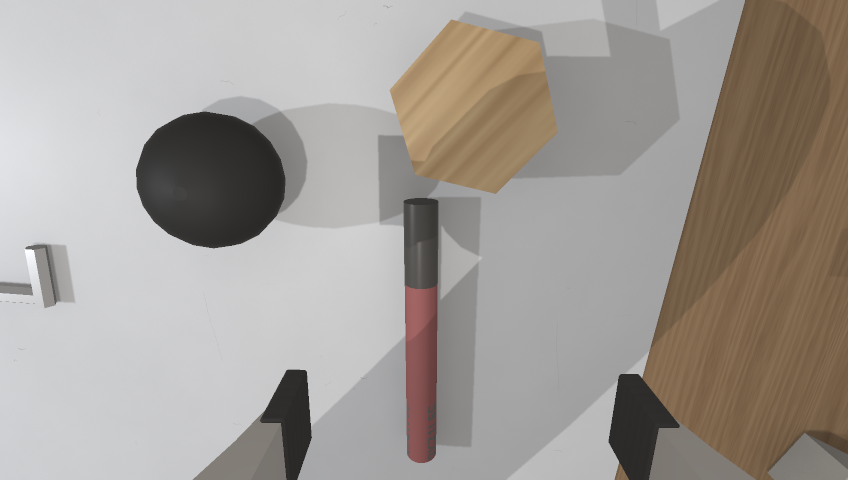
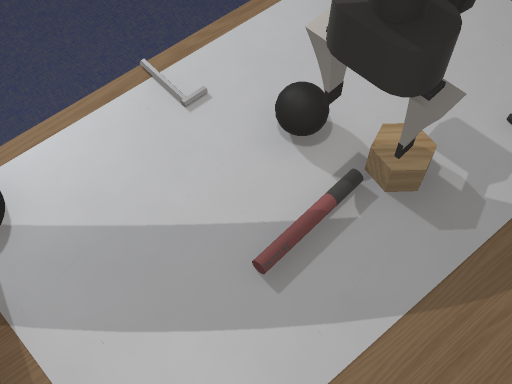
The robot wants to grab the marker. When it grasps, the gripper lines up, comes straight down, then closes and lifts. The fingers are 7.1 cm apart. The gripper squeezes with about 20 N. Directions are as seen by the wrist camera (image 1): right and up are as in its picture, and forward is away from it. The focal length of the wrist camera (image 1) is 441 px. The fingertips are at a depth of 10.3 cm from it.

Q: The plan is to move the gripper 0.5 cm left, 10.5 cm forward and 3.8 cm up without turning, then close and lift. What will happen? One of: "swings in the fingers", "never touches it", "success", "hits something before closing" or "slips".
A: success

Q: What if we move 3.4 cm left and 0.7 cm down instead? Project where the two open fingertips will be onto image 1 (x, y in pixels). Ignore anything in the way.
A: [165, 435] and [468, 439]
